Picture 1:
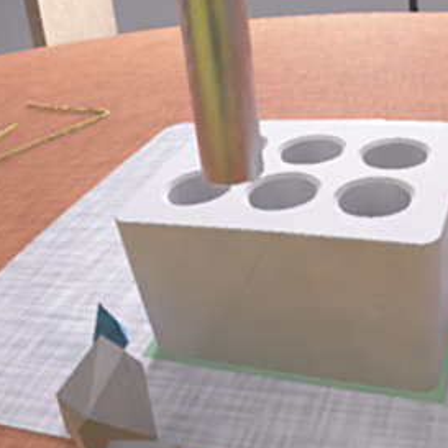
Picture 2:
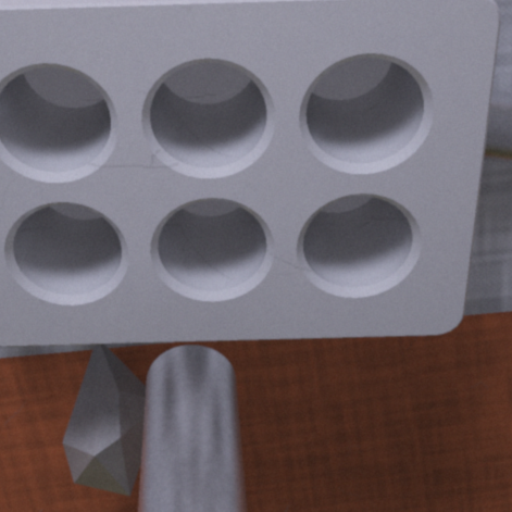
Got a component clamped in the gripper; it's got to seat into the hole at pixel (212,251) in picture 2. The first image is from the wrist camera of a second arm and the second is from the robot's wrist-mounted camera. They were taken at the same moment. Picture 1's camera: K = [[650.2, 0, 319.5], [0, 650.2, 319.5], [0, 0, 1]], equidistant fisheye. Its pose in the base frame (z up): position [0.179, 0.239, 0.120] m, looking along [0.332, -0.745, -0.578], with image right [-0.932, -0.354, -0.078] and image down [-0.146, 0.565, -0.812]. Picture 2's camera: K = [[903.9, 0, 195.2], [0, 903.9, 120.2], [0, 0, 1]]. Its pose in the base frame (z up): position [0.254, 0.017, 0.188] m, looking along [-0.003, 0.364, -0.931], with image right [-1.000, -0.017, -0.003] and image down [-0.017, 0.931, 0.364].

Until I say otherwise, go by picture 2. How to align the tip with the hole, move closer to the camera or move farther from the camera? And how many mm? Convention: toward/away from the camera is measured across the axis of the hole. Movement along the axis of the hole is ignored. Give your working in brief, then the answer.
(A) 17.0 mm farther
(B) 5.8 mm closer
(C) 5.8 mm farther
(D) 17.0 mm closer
Picture 2: tip at [191, 380], hole at [212, 251]
Picture 1: tip at [233, 175], hole at [281, 190]
Let g be the gap along the axis, d the offset away from picture 2's camera, and s the offset to the right in picture 2
s ≈ -3.8 mm
In picture 2 it looks 21.4 mm out along the axis: 0.57 g + 0.82 d + 0.02 s = 21.4
In picture 1 it looks 5.3 mm out along the axis: 0.88 g - 0.42 d - 0.21 s = 5.3
Solving: g = 13.2 mm, d = 17.0 mm
=> D

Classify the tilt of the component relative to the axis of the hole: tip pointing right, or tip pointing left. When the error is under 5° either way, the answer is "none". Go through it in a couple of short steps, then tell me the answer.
Tip at [191, 380]
20 mm back along its center line: [192, 464]
If it were straight, that would be at [190, 474]
The difference has a component of 1.6 px right
At about 6.75 px/mm, that's 1.6 / 6.75 = 0.2 mm
Its back end leans asin(0.2 / 20) = 1° that way, so its tip points left
=> none

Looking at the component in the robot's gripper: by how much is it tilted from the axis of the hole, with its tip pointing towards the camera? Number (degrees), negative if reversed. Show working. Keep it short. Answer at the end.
If it were straight, the component would be seen about 42° from end-on
It's seen about 37° from end-on
Its back end leans 42 - 37 = 5° closer to the camera, so its tip points farther from the camera
=> -5
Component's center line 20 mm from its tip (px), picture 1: [223, 95]
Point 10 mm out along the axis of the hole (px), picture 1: [276, 156]
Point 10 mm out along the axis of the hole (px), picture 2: [213, 286]
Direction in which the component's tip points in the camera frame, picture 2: [-0.01, -0.36, 0.93]
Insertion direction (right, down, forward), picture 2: [0.00, -0.44, 0.90]
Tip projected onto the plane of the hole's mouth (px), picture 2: [191, 328]
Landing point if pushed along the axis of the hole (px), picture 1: [243, 222]

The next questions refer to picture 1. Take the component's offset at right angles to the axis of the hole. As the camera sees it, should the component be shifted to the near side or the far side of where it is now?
the far side

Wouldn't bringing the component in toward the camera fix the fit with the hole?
No
